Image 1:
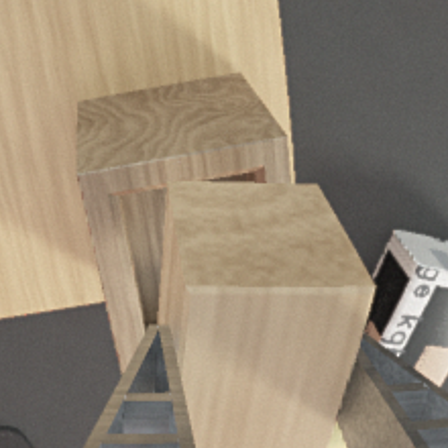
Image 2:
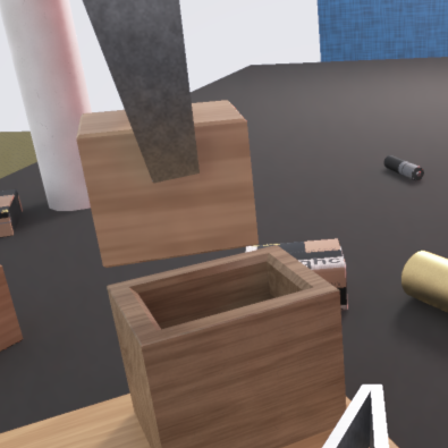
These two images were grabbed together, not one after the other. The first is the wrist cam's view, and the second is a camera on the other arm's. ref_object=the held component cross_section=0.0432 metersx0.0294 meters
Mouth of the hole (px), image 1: x=200, y=272
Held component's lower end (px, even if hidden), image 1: x=231, y=275
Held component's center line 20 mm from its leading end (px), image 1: x=247, y=335
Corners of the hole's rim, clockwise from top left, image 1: x=118, y=200, x=256, y=175, x=269, y=334, x=148, y=356
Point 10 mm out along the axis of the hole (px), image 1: x=206, y=296
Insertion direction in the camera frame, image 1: [0.00, -0.47, 0.88]
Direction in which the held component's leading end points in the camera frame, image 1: [0.04, -0.48, 0.88]
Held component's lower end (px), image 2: x=178, y=238
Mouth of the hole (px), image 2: x=219, y=287
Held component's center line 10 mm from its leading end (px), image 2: x=174, y=207
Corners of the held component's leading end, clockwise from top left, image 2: x=107, y=232, x=239, y=214, x=255, y=245, x=106, y=267
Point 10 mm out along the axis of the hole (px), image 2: x=215, y=257
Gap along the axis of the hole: 16.6 mm
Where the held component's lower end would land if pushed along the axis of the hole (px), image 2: x=186, y=288
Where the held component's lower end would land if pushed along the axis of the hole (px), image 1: x=217, y=236
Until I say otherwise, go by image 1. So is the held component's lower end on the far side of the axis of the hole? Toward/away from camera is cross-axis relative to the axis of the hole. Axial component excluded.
No
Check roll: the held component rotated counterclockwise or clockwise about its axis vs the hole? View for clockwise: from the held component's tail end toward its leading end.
Clockwise
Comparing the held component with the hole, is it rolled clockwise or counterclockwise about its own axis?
Clockwise
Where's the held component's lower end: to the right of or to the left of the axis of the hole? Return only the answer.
Right
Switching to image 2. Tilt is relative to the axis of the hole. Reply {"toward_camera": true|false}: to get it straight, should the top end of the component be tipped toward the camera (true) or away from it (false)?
{"toward_camera": false}
